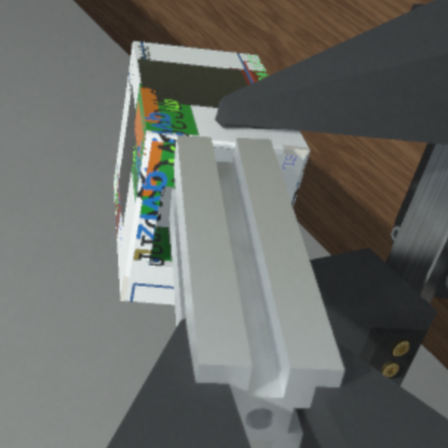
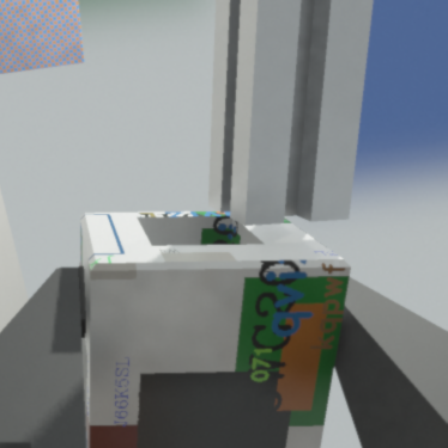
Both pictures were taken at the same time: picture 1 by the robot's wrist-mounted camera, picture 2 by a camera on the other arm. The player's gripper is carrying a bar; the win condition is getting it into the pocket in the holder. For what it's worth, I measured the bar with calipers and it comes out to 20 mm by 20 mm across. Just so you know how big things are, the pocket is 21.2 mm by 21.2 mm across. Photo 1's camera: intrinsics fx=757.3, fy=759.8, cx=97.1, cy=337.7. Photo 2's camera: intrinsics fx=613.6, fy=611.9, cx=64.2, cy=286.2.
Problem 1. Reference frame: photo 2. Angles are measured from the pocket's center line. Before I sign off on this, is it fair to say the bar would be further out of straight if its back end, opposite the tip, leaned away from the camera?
Yes
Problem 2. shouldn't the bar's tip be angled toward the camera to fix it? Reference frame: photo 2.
no
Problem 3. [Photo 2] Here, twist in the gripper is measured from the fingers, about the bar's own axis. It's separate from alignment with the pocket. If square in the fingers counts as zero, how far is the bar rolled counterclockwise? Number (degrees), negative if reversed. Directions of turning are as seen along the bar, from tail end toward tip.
0
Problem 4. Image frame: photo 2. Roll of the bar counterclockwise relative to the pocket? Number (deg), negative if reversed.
+5
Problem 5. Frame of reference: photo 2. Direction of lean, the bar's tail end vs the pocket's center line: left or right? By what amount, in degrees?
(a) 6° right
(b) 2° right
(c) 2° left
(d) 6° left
c
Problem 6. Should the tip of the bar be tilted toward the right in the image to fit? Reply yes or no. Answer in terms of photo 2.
no
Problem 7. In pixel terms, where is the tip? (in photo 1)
(218, 180)
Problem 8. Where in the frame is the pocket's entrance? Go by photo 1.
(199, 231)
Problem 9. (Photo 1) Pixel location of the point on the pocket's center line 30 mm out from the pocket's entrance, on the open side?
(216, 304)
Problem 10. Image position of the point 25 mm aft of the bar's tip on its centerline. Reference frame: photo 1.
(228, 239)
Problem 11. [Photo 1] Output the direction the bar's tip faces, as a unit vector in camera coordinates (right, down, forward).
[0.04, -0.63, 0.78]
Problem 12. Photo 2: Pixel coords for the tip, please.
(273, 212)
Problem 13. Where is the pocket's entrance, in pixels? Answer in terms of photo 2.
(195, 229)
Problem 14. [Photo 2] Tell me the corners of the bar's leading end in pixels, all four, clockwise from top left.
(208, 205), (297, 200), (348, 219), (245, 225)
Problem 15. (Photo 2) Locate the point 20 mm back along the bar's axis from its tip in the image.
(281, 107)
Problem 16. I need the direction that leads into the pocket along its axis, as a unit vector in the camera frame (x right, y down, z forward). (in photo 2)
[0.01, 0.93, 0.36]
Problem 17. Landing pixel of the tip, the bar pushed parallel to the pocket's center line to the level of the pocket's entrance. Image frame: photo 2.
(271, 229)
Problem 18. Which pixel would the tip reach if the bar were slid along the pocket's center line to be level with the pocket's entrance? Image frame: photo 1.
(215, 172)
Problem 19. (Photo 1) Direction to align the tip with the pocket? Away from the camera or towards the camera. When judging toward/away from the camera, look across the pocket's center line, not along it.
Away
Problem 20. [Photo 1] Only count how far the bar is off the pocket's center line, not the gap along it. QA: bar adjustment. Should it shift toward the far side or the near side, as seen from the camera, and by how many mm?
Far side, 13.5 mm
